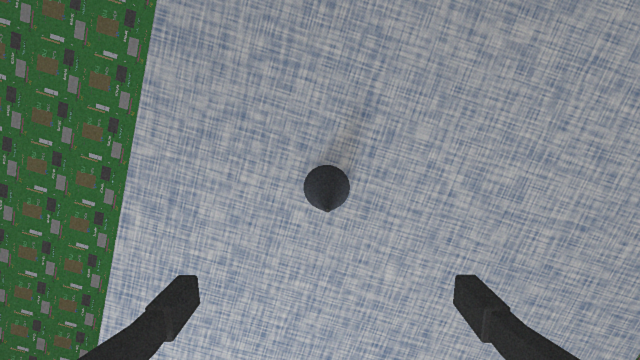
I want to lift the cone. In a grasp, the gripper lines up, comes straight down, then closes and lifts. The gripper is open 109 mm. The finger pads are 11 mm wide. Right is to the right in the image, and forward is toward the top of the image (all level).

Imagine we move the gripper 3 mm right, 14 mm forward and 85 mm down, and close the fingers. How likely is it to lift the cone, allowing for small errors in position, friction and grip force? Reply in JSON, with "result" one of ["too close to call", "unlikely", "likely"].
{"result": "likely"}
